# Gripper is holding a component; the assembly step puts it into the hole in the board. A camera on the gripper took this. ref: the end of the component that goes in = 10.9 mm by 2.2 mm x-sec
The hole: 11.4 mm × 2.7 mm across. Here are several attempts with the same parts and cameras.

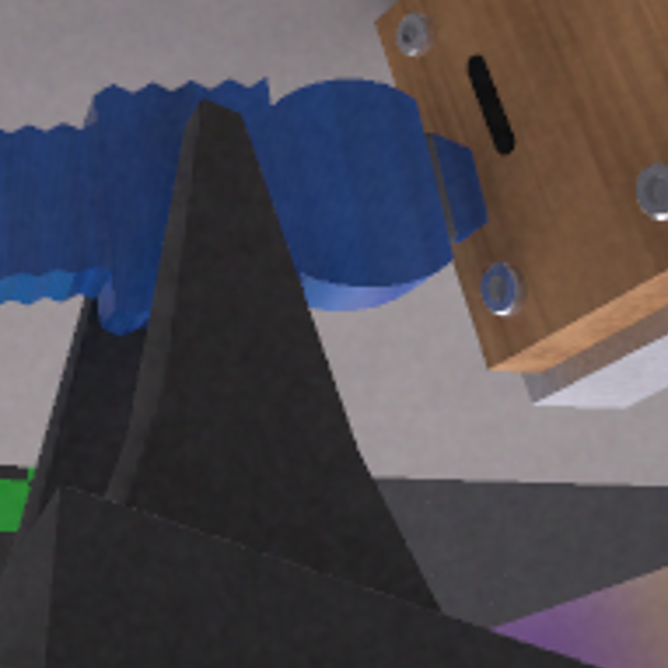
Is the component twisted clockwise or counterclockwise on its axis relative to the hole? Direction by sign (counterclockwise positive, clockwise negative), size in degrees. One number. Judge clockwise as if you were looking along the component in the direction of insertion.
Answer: -10

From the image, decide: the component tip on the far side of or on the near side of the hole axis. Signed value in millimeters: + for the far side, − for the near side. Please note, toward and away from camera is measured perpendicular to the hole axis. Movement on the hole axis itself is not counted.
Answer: -0.3

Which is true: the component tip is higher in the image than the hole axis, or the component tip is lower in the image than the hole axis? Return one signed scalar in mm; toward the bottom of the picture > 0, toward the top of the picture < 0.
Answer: 8.1
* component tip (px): (476, 185)

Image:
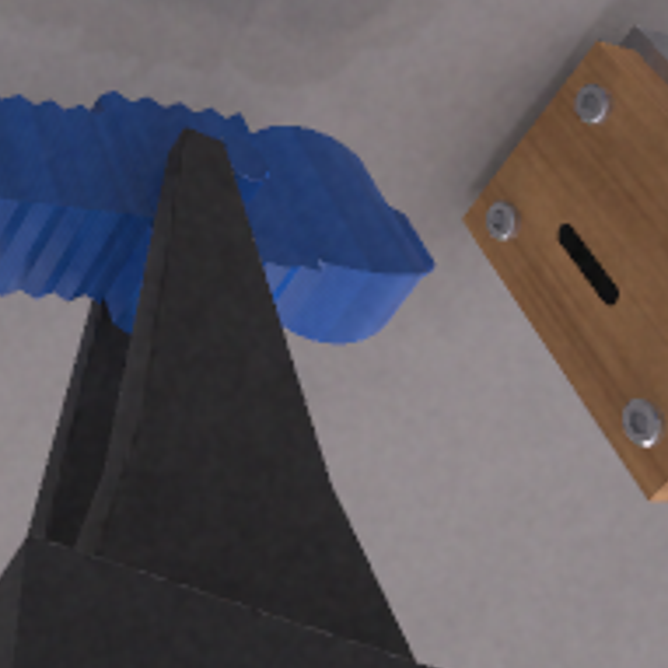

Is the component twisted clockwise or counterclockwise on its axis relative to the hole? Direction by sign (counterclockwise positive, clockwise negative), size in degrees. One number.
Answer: 0

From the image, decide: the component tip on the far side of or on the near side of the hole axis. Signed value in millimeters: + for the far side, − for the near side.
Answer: 0.0

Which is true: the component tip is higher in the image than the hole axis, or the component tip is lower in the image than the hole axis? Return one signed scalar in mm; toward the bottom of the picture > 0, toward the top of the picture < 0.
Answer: 0.0
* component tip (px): (415, 242)

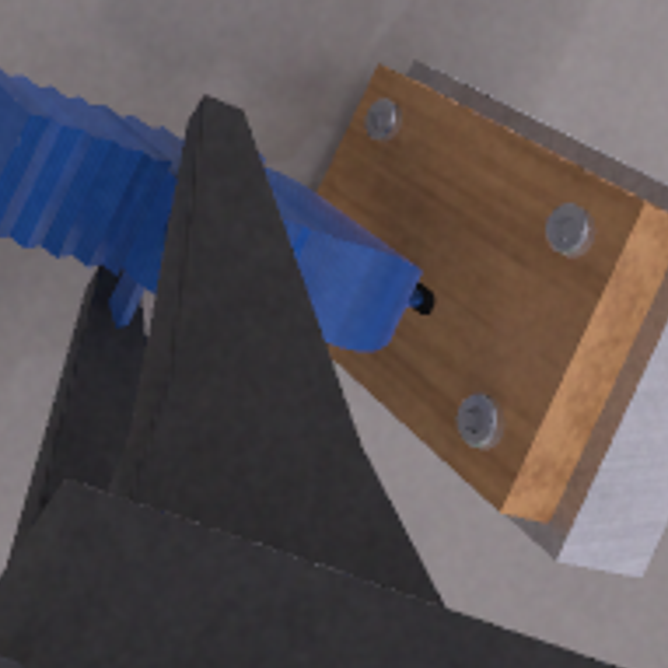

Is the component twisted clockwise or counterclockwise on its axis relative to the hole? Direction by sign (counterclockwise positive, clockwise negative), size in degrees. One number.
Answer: 0

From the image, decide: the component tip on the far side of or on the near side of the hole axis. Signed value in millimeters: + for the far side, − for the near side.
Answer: -0.1

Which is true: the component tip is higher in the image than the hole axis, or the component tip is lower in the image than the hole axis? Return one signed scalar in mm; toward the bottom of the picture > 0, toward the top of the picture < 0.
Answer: 0.2
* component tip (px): (398, 284)

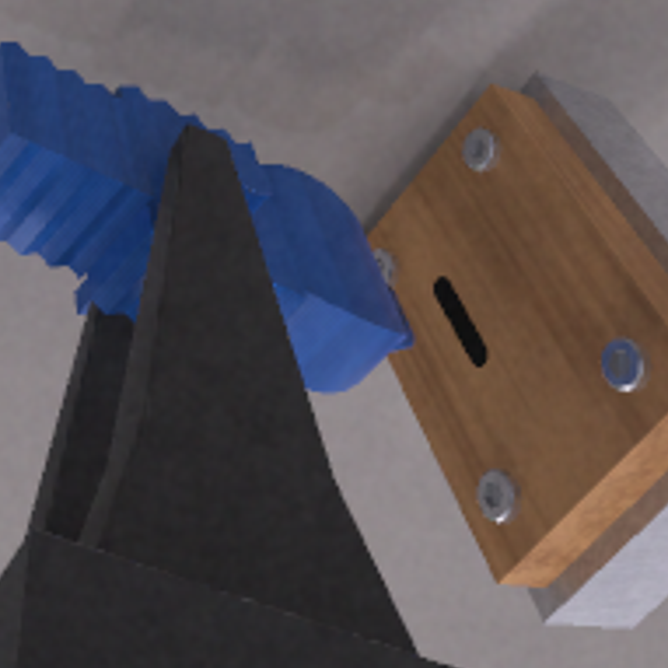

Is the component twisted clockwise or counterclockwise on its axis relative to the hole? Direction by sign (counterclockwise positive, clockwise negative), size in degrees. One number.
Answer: 0

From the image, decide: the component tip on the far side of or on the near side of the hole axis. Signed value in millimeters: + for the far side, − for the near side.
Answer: -1.0

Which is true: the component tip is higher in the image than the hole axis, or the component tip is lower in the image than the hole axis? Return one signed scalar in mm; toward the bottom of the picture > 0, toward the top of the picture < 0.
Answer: 1.0
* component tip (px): (399, 317)

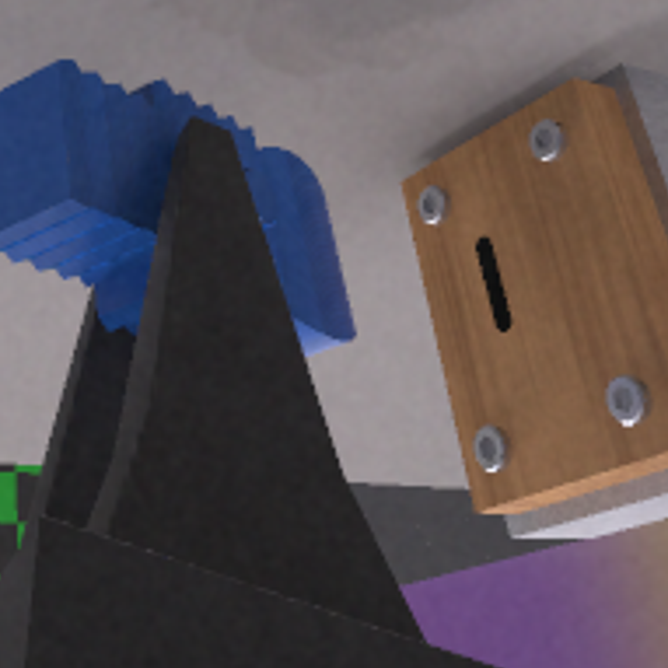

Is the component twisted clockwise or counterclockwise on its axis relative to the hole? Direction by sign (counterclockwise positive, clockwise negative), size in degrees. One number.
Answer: 3

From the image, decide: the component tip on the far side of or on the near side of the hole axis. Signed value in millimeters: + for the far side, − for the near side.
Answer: 2.5

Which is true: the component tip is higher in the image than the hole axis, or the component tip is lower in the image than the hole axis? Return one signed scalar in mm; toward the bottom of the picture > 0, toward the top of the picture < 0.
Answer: 2.3
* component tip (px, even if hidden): (337, 284)
